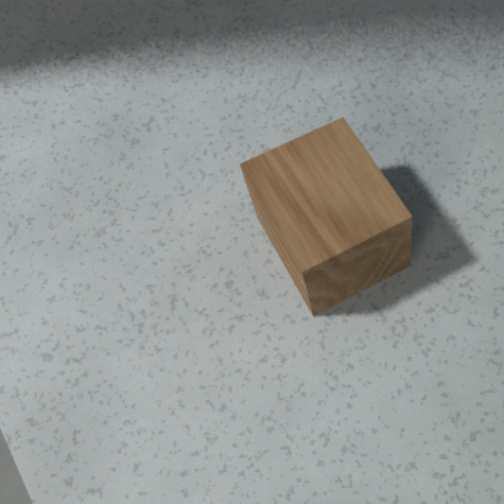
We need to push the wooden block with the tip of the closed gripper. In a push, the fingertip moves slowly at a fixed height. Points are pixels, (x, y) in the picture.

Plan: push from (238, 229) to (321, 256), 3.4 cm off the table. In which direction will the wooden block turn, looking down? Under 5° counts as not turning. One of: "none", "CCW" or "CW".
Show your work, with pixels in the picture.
In the picture, it goes mostly right.
The center of mass is at (328, 216). Projected to the push's height, it's at (326, 206).
The push's line passes below the center of mass.
Pushing right, below the center of mass, turns it counterclockwise.
Answer: CCW
